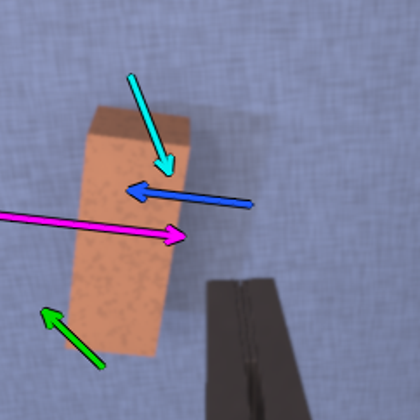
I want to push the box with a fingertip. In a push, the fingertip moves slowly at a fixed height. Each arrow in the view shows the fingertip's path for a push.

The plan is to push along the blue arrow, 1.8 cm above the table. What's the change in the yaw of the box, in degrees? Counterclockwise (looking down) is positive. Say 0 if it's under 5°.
26

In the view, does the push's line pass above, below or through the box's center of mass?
Above it

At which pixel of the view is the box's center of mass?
(126, 233)

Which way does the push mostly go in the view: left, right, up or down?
left

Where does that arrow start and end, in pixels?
From (249, 204) to (130, 190)
